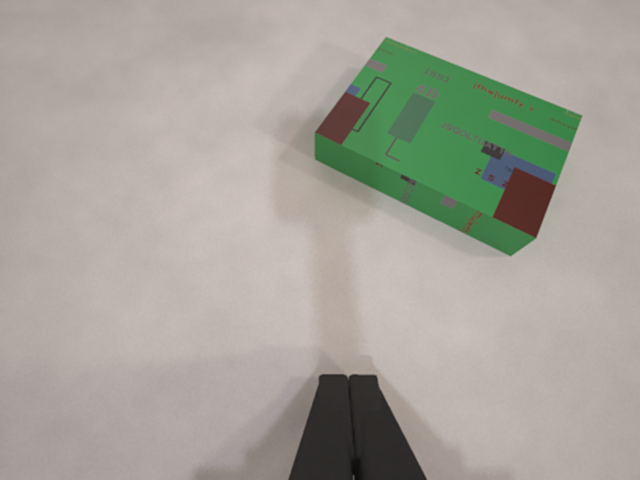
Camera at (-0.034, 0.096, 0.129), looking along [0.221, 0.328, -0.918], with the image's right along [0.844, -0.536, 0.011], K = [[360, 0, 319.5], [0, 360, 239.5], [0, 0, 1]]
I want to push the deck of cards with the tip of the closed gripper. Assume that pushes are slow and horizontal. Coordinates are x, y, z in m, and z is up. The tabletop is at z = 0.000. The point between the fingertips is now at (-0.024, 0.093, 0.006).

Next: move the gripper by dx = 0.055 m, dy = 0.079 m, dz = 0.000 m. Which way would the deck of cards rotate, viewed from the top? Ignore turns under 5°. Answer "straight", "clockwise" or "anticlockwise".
clockwise
